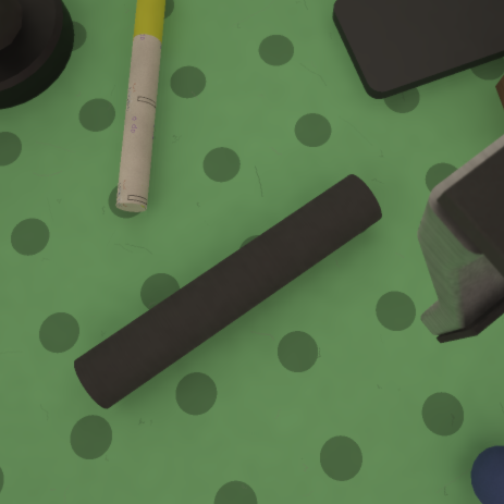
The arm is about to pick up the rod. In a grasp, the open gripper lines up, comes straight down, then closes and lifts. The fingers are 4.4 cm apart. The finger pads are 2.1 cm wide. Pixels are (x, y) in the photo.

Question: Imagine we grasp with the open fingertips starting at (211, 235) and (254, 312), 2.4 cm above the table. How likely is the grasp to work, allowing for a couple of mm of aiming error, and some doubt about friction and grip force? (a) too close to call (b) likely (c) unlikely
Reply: c
